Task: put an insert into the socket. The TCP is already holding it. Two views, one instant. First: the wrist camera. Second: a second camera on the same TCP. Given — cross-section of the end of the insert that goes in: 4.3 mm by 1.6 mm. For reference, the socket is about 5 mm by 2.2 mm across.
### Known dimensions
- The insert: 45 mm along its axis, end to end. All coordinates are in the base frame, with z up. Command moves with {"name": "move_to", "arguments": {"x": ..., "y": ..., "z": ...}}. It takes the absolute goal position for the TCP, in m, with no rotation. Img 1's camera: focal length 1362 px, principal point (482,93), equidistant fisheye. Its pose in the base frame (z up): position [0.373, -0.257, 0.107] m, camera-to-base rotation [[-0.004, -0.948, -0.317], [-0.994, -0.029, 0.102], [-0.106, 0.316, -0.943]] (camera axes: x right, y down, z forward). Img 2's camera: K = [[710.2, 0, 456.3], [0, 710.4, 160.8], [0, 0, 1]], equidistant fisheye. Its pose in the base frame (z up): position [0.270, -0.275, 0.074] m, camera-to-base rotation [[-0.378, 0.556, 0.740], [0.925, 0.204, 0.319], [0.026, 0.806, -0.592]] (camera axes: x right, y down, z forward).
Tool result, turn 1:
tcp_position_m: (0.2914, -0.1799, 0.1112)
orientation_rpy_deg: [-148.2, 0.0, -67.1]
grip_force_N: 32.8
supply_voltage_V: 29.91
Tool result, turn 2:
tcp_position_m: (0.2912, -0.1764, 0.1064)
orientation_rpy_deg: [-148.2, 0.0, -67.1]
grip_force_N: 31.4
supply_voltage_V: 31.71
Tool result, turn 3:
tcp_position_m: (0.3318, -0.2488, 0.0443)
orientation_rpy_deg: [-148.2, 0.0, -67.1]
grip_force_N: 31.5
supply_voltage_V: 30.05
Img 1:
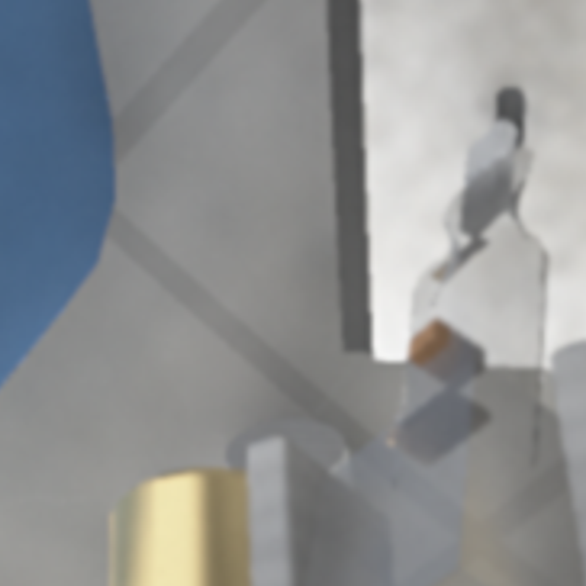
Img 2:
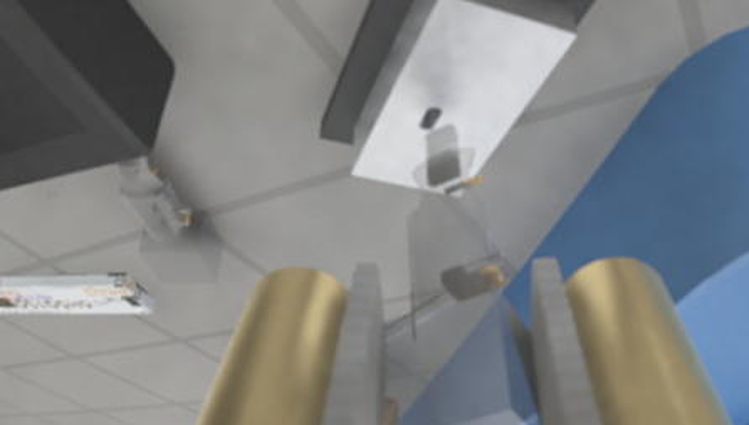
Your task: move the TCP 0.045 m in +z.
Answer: {"name": "move_to", "arguments": {"x": 0.3318, "y": -0.2488, "z": 0.0893}}
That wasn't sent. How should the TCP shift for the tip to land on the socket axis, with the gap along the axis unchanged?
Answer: {"name": "move_to", "arguments": {"x": 0.3326, "y": -0.2500, "z": 0.0443}}
